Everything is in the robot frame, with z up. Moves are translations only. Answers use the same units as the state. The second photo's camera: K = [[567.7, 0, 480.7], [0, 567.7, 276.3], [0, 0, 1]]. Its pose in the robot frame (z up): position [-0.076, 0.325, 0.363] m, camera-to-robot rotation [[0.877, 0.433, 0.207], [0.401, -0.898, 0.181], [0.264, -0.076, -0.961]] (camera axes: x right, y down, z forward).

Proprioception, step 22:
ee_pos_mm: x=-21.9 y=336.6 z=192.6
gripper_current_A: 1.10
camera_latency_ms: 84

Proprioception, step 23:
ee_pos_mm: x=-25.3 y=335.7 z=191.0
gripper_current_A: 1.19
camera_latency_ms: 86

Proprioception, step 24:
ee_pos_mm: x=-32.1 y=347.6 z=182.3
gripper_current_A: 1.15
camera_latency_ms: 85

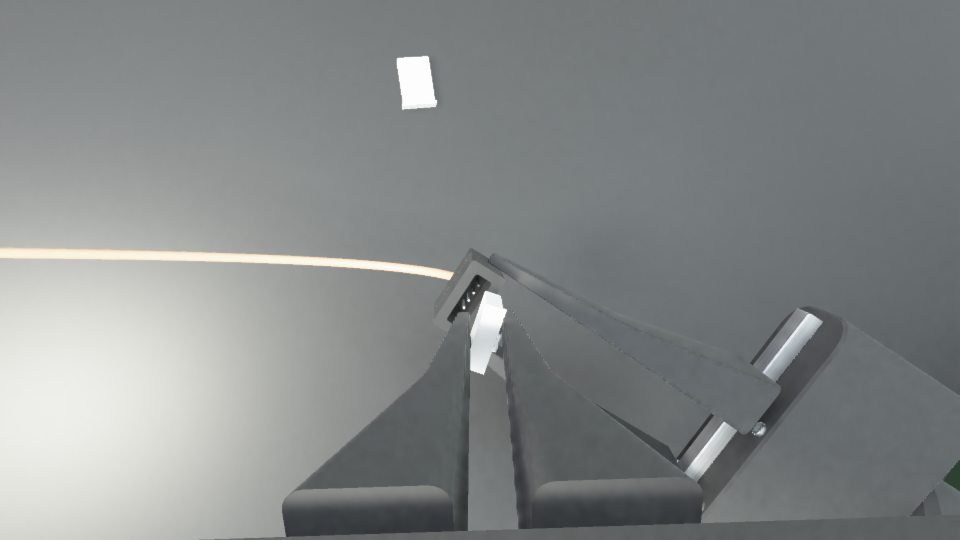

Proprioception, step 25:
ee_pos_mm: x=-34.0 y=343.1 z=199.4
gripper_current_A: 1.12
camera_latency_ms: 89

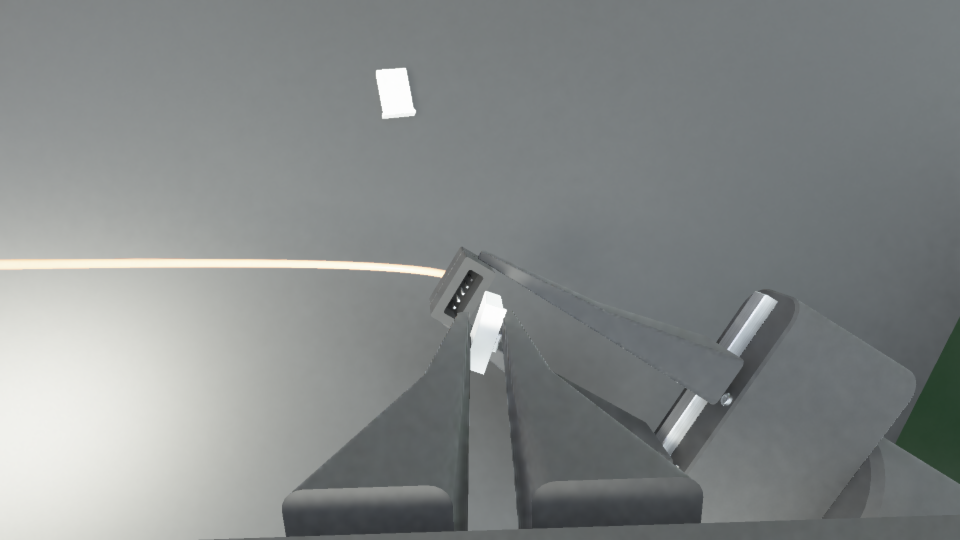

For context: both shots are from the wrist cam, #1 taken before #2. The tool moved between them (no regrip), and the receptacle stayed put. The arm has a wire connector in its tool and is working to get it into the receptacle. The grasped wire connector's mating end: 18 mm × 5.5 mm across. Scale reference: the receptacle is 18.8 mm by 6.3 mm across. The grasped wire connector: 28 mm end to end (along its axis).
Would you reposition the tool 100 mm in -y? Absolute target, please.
x=-34.0 y=243.1 z=199.4
